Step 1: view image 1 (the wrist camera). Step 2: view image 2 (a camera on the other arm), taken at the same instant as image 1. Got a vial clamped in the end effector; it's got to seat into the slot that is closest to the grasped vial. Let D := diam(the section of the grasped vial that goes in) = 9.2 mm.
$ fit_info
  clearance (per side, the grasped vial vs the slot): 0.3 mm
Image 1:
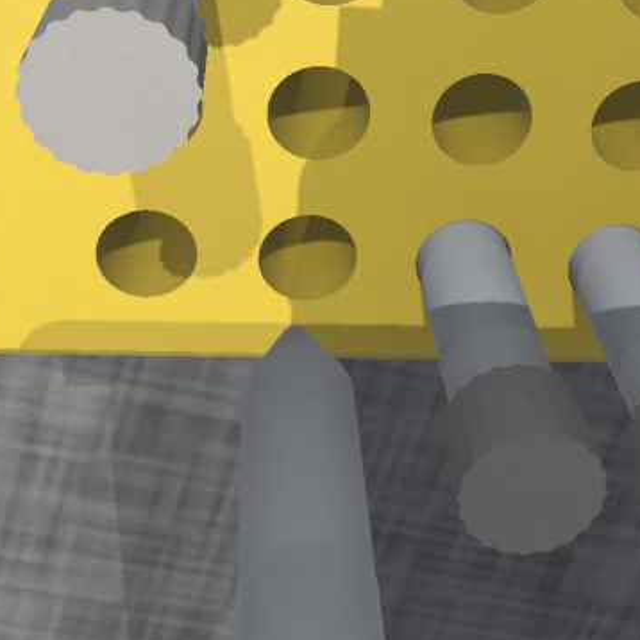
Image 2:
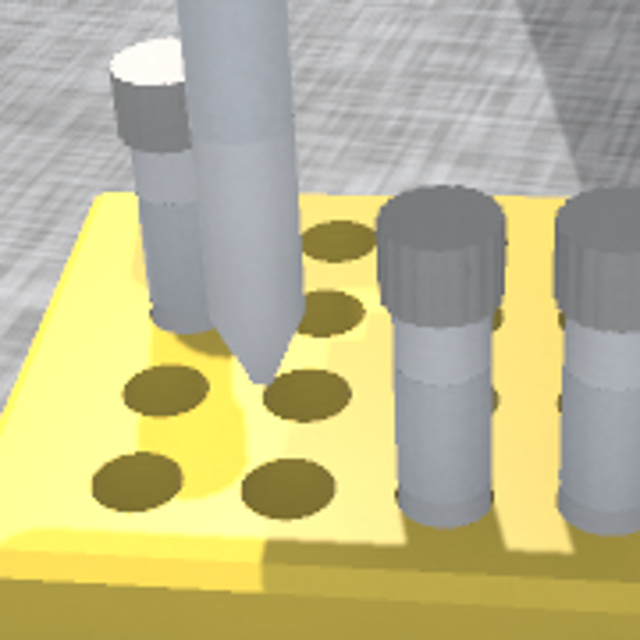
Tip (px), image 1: [294, 336]
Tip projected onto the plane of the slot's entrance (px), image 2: [271, 485]
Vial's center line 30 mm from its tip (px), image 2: [240, 103]
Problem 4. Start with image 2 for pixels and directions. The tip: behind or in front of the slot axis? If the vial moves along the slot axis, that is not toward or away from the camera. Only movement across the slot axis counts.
Behind
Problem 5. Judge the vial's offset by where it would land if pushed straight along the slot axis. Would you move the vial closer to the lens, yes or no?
Yes
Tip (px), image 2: [262, 379]
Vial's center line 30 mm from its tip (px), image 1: [308, 616]
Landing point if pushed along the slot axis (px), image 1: [291, 255]
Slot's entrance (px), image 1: [307, 258]
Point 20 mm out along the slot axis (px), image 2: [274, 326]
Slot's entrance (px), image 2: [287, 488]
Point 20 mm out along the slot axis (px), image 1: [316, 387]
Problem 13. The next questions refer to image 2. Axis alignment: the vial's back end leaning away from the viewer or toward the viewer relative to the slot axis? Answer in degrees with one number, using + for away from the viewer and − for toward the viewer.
0
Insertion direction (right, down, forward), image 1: [-0.10, -0.35, 0.93]
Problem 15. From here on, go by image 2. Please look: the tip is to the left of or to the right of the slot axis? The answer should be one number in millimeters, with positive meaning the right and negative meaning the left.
-1.6
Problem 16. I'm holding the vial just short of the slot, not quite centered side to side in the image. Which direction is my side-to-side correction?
Rightward.
